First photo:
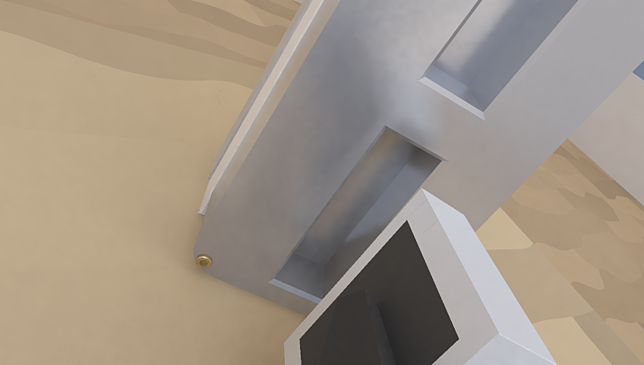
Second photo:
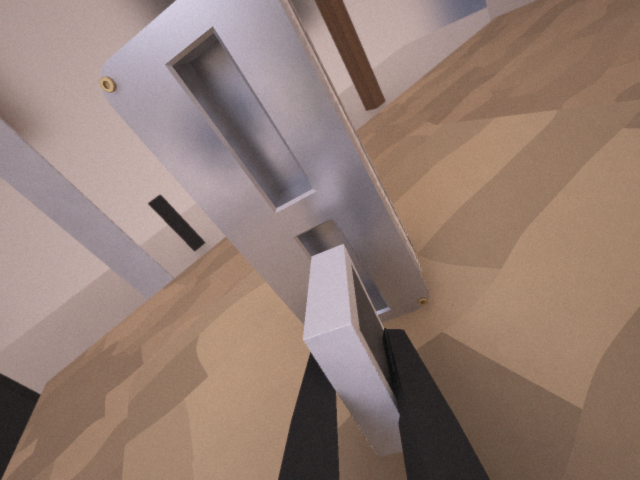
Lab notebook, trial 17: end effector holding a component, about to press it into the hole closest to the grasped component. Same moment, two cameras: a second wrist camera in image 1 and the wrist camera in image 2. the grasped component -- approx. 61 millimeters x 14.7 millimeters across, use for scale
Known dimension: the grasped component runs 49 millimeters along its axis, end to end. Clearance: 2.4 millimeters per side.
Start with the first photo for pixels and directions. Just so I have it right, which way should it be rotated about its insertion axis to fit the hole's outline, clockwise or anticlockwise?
Anticlockwise

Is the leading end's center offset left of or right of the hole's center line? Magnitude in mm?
Right, 3.7 mm

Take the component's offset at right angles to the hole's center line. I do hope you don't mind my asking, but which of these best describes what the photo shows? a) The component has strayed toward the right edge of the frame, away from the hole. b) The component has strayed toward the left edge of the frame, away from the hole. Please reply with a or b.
a

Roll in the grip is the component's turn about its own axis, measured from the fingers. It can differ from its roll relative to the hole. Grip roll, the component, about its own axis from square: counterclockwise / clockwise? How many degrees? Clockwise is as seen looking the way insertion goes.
Counterclockwise, 24°

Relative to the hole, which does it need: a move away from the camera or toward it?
toward

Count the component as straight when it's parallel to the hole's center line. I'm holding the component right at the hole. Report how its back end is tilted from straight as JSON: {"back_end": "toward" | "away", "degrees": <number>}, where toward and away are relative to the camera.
{"back_end": "toward", "degrees": 4}

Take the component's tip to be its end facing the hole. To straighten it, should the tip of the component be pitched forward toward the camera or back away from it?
The tip should be pitched forward toward the camera.

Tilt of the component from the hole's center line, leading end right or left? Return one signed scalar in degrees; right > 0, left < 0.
-6

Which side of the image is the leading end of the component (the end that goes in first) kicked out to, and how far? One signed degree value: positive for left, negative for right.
6°
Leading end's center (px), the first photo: (368, 282)
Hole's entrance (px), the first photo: (351, 227)
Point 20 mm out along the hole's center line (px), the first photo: (354, 271)
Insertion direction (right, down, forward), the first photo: [0.01, -0.55, 0.84]
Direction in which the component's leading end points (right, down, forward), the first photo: [-0.09, -0.49, 0.87]
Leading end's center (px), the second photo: (354, 303)
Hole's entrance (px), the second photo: (346, 276)
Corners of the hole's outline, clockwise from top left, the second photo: (296, 238), (332, 220), (388, 308), (357, 320)
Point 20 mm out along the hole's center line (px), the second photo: (348, 303)
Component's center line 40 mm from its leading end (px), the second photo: (363, 376)
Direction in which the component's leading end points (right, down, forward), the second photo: [0.02, -0.44, 0.90]
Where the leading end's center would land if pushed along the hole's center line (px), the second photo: (351, 271)
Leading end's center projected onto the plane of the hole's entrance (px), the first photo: (363, 228)
